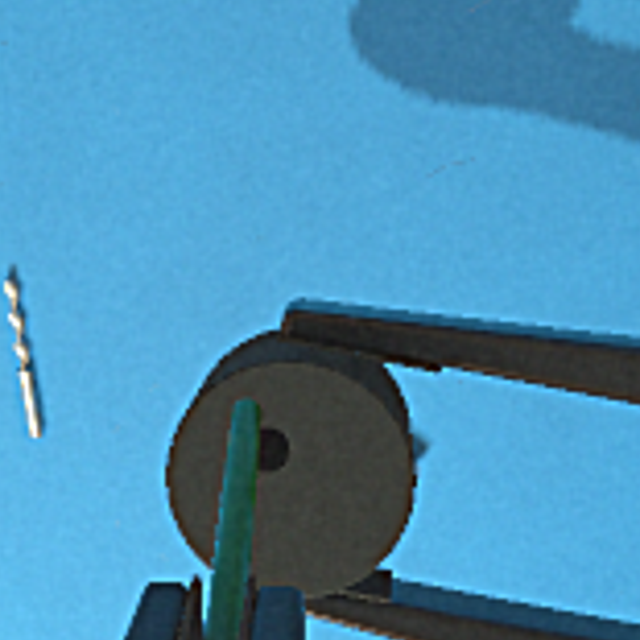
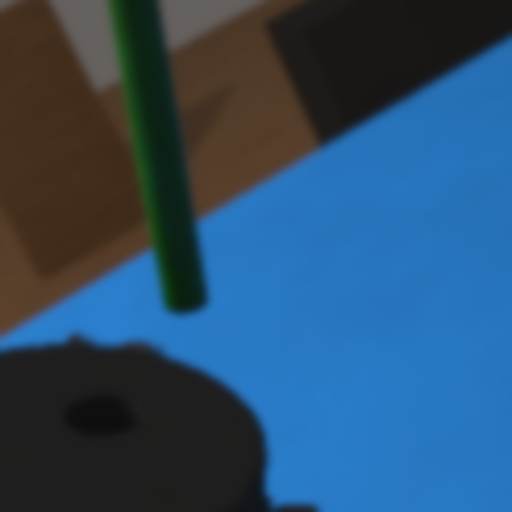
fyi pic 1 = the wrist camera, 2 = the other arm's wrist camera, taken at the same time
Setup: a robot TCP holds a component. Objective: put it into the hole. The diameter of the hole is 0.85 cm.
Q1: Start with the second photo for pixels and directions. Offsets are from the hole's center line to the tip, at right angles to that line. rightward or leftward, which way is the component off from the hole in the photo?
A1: rightward
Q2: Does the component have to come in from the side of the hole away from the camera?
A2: Yes
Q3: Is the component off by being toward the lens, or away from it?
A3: Away from the lens, 3.4 mm.
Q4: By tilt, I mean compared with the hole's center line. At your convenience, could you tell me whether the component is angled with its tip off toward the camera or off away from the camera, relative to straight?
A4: Away
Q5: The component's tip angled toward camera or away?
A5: away
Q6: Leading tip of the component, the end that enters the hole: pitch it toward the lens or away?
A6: Toward the lens
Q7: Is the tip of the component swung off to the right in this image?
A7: Yes.
